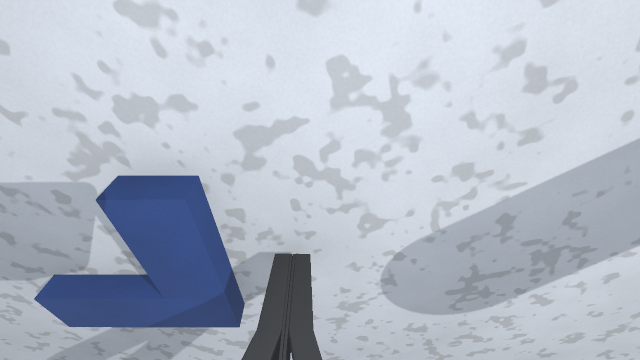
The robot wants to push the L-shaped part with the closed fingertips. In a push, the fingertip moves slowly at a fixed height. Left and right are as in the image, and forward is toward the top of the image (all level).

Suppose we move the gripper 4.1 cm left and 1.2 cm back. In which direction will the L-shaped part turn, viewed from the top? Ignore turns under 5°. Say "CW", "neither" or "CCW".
neither

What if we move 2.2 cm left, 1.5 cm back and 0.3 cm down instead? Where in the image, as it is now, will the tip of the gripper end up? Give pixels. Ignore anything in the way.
(249, 280)

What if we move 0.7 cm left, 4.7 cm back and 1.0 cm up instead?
(283, 337)
